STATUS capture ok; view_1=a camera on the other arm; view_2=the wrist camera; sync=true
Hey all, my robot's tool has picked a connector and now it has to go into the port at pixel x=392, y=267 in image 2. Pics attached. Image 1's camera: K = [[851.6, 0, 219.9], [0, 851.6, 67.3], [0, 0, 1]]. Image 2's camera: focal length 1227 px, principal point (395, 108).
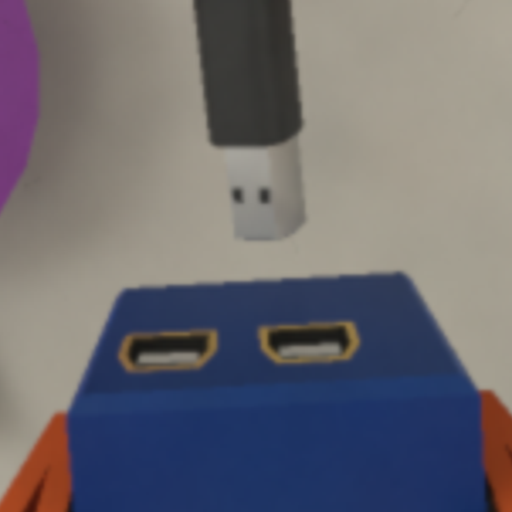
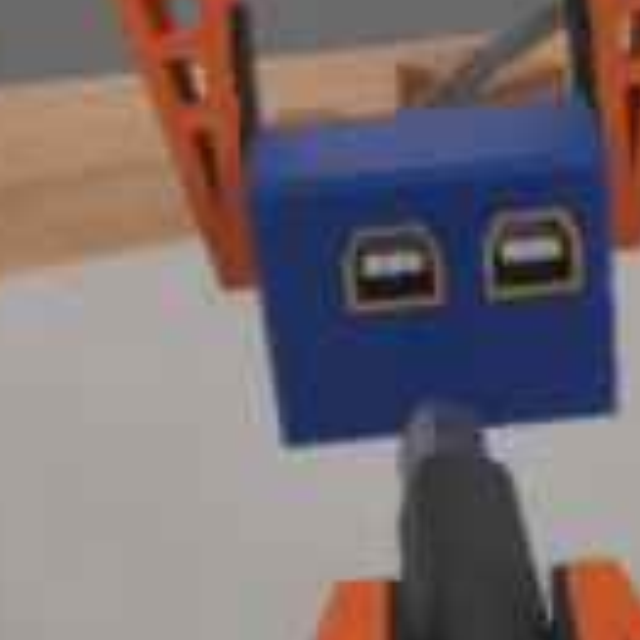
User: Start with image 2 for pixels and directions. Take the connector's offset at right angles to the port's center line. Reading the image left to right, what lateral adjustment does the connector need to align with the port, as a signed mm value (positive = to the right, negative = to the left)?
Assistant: -4 mm
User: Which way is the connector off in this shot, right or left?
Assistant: It's off to the right.
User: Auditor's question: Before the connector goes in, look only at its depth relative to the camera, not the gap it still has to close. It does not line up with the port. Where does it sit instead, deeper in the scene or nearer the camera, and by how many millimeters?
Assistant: Deeper in the scene, 16 mm
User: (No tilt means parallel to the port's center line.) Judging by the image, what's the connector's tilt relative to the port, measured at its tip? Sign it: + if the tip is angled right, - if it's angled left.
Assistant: -2°
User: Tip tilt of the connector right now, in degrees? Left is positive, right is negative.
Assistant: +2°
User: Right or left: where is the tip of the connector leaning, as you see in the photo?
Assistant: left
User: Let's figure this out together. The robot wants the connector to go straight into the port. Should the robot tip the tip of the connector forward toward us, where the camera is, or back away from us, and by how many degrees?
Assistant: Forward toward us, 3 degrees.
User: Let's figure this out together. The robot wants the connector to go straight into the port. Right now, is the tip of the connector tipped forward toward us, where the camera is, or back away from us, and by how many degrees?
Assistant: Back away from us, 3 degrees.
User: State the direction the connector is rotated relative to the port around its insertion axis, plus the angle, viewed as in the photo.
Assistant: clockwise, 23°
